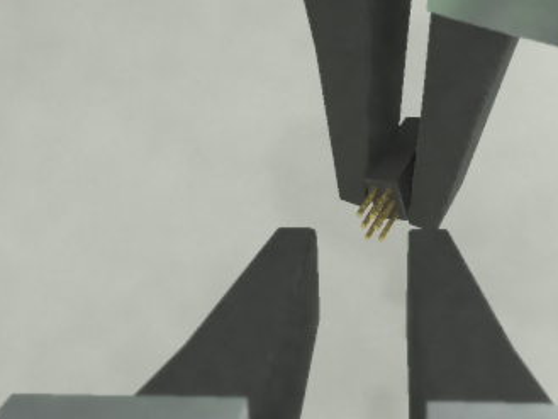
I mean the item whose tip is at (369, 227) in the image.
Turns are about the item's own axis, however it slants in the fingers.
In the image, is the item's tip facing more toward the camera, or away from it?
toward
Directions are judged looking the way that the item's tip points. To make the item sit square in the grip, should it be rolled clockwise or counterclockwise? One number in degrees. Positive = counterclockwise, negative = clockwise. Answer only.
+19
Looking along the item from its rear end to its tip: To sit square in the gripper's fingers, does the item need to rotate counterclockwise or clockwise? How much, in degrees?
counterclockwise, 19°
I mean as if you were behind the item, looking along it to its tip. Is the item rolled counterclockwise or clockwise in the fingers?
clockwise
